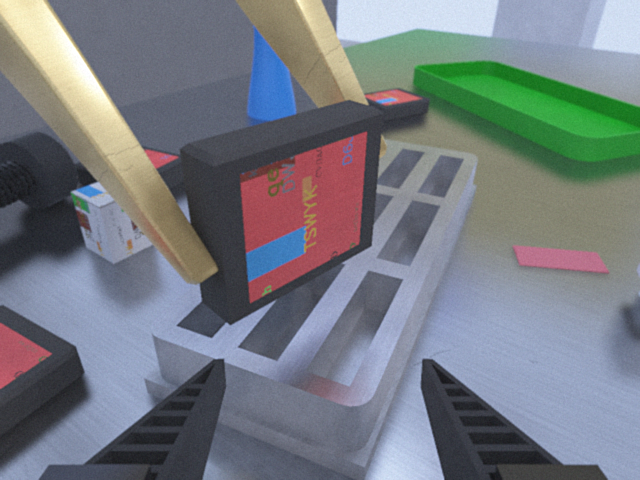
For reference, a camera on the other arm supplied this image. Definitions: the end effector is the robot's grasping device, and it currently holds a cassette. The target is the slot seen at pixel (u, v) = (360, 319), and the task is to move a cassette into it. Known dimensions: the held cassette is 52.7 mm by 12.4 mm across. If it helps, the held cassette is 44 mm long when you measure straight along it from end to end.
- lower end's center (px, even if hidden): [294, 275]
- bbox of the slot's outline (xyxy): [305, 270, 403, 386]
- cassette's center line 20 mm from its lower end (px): [293, 214]
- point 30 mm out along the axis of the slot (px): [366, 238]
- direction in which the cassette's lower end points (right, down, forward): [-0.02, 0.85, 0.53]
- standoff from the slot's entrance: 20 mm
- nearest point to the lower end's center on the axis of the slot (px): [364, 266]
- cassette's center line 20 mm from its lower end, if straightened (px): [293, 214]
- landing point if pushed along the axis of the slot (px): [295, 330]
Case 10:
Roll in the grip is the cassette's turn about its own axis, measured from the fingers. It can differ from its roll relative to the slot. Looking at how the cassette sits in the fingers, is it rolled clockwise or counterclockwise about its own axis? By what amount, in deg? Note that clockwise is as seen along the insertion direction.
1 degree clockwise
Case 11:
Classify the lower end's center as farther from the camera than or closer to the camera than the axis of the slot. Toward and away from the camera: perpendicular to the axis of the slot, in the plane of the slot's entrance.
closer
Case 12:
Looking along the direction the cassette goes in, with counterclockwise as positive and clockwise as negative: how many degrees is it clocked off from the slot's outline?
-22°
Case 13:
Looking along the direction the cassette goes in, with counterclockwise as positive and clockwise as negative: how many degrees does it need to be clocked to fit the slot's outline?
22°
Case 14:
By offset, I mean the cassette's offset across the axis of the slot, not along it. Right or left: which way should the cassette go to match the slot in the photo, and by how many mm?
Right, 20 mm
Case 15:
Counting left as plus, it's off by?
20 mm
